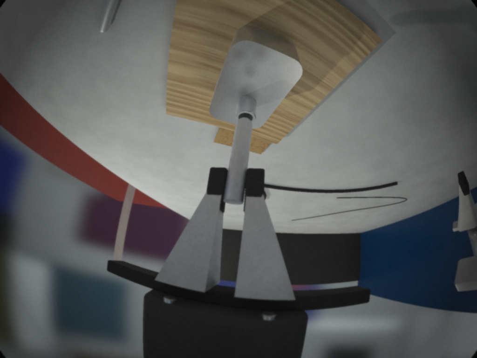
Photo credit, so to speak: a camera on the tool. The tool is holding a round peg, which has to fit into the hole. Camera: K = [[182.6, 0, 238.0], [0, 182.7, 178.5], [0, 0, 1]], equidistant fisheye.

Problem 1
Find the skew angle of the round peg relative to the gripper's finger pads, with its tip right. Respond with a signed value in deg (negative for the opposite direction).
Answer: +2

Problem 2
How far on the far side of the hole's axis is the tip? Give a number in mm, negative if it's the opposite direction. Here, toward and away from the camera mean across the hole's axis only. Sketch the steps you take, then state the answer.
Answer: Tip at (245, 119), hole at (245, 117)
Gap along the axis ≈ 8.3 mm
Pushed straight in, it lands at (246, 108)
Its miss has a component of 9.3 px to the near side
Scale that way ≈ 1.17 px/mm
Offset = 9.3 / 1.17 = 7.9 mm
=> -7.9

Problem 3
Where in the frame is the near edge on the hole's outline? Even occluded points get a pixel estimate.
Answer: (246, 112)

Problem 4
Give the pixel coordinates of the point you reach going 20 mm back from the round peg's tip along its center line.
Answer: (240, 151)

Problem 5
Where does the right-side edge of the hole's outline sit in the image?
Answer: (253, 118)

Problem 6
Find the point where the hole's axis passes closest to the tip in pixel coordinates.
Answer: (244, 128)
